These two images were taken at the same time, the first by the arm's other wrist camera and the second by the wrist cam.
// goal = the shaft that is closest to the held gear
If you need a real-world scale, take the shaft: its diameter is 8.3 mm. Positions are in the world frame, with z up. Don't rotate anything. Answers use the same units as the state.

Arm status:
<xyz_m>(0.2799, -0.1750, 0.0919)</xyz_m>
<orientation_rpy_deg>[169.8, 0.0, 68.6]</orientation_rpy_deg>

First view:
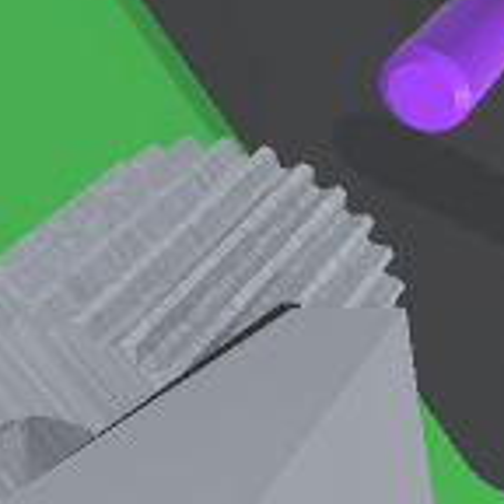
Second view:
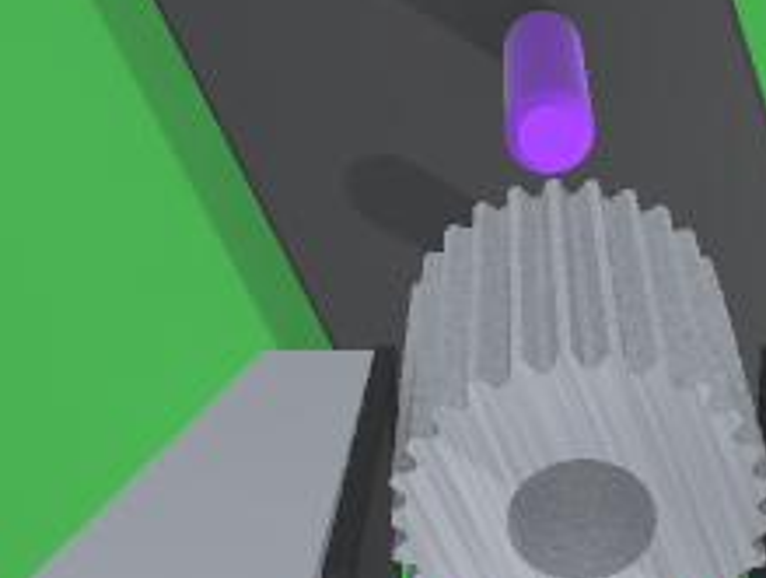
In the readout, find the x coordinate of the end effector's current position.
0.2799
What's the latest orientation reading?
[169.8, 0.0, 68.6]
